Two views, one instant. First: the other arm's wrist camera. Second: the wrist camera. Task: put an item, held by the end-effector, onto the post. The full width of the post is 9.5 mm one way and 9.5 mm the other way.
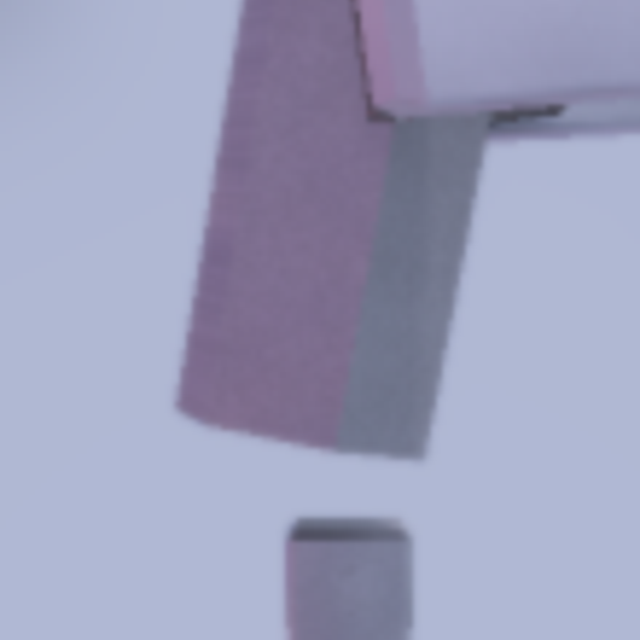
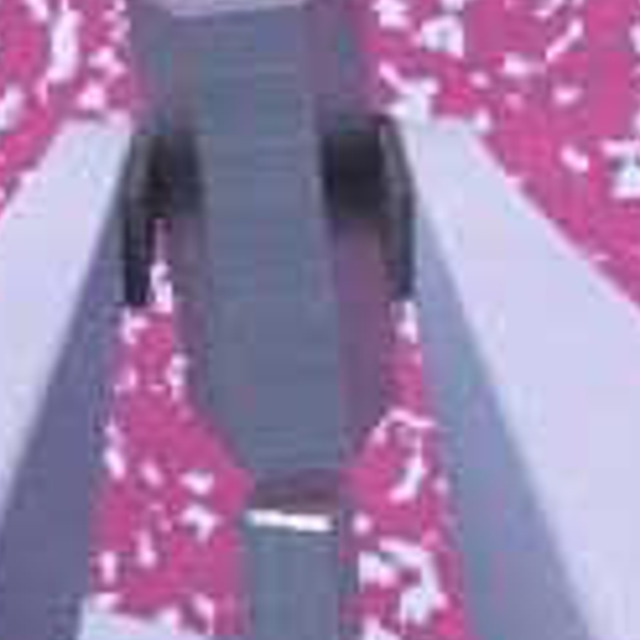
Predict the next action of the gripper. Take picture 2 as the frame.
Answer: Tilt the item's tail end 3.1° to the right and 10.1° further from the camera, pivoting on its leading end. Turn it 16.6° clockwise, as seen from its tail end. Shift the item 0.6 mm to the left and 3.8 mm nearer to the camera. Then guide it straight on.
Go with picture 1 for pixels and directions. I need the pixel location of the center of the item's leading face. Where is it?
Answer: (298, 436)
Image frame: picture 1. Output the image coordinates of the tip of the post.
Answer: (349, 523)
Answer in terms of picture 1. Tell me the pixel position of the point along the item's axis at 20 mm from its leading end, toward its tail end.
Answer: (346, 167)
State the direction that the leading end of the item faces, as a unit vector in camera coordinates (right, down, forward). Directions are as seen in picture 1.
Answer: [-0.18, 0.96, 0.23]
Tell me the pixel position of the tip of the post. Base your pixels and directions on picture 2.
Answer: (295, 490)
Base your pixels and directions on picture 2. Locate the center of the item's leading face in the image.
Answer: (297, 408)
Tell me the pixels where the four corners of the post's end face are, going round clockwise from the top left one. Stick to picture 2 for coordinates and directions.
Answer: (267, 462), (346, 471), (326, 518), (243, 509)
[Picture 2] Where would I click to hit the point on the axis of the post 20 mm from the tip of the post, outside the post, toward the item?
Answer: (284, 305)
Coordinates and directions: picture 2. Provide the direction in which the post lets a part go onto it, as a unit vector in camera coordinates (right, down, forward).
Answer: [0.05, 0.93, 0.37]
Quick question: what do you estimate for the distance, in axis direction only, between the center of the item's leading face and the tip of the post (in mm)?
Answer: 6.6 mm
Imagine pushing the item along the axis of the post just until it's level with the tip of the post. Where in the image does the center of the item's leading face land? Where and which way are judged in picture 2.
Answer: (300, 467)
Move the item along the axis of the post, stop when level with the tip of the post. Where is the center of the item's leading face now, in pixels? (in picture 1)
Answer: (298, 524)
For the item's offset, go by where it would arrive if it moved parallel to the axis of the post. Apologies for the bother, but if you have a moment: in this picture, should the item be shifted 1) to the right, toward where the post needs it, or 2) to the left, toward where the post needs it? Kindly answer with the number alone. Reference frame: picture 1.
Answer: 1
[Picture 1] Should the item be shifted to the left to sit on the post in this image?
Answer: No
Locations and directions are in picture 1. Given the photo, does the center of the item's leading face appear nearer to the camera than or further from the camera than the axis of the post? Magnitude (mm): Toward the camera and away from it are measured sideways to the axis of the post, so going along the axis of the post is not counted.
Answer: nearer, 0.5 mm
